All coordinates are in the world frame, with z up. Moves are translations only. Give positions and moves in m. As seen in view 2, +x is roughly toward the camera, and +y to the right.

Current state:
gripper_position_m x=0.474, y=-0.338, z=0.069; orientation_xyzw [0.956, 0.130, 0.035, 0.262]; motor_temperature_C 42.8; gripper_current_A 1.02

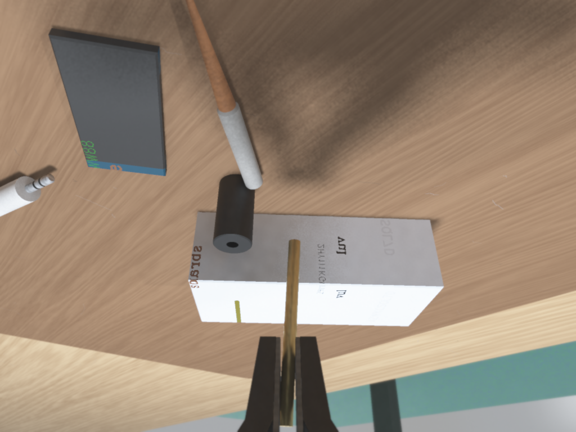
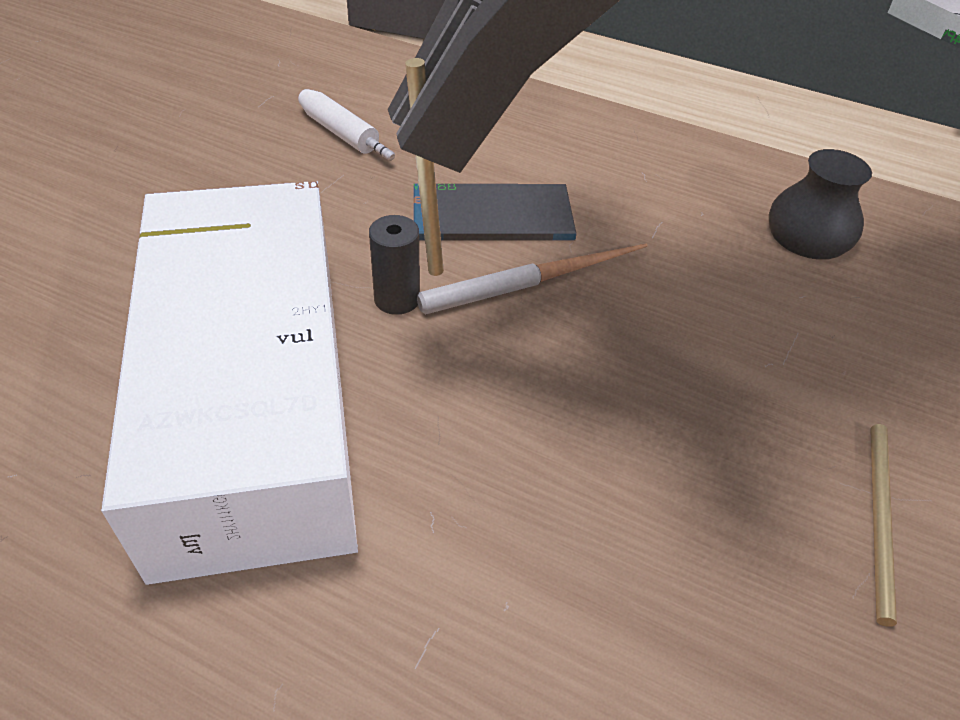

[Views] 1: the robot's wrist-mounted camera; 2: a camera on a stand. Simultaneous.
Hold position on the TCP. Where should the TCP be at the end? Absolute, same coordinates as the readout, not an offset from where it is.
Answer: x=0.474, y=-0.338, z=0.069
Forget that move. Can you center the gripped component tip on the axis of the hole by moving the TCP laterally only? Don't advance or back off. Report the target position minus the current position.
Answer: x=-0.020, y=-0.013, z=0.000
